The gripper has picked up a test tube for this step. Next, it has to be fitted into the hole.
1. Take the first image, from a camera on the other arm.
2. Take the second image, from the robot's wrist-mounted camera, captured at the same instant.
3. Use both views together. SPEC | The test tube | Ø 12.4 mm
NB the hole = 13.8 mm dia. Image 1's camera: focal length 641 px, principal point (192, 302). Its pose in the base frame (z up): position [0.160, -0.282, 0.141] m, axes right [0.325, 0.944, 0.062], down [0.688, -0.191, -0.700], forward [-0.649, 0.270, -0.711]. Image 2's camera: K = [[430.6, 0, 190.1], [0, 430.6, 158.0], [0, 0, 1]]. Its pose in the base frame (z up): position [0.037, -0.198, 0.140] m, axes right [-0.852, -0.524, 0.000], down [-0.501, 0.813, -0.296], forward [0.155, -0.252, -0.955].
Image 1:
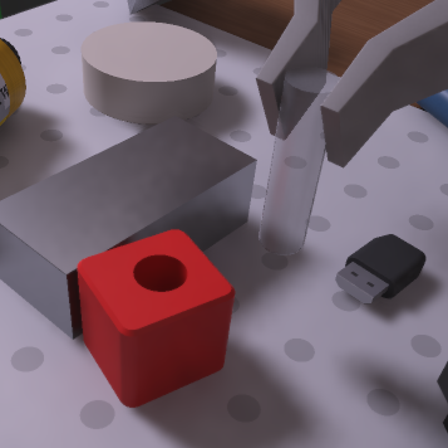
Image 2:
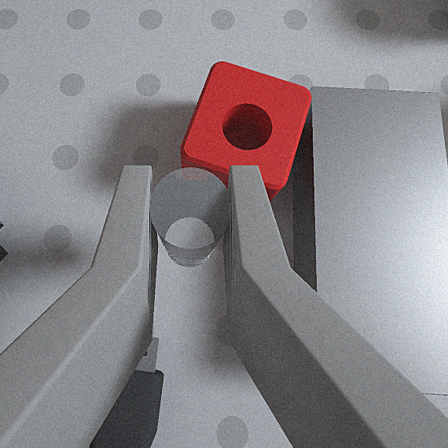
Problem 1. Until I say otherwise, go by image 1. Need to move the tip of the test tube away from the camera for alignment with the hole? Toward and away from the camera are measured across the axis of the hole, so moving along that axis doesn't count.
No

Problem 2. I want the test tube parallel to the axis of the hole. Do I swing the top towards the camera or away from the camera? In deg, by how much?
0°

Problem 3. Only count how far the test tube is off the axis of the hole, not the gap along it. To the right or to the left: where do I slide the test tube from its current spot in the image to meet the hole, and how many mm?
To the left, 30.4 mm

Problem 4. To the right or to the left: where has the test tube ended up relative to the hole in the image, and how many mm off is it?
To the right, 30.4 mm
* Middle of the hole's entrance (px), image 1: (160, 272)
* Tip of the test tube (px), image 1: (280, 241)
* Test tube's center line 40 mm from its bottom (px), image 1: (307, 106)
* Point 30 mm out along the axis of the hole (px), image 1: (164, 173)
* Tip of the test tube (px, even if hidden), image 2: (189, 242)
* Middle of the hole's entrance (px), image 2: (247, 126)
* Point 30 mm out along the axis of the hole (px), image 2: (265, 73)
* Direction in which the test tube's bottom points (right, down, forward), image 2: [-0.01, 0.30, 0.95]
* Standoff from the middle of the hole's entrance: 0.2 mm
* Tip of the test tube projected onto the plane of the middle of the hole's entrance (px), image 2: (189, 242)
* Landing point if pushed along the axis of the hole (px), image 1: (280, 242)

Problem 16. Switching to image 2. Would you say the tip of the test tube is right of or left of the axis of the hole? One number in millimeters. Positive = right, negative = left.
-15.9
